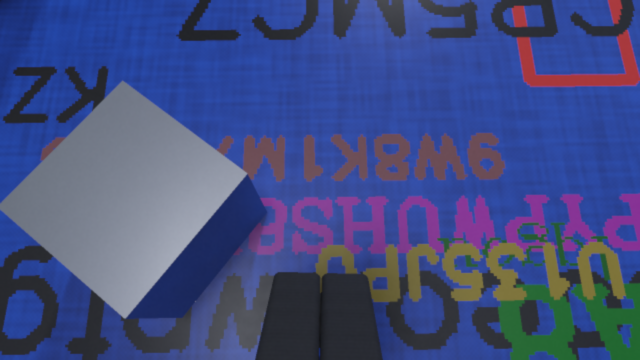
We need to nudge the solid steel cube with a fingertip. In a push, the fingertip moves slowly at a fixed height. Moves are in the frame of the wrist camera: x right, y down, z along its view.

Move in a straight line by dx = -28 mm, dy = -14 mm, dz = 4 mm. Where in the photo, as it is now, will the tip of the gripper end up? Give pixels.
(207, 250)

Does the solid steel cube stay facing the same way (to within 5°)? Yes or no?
Yes
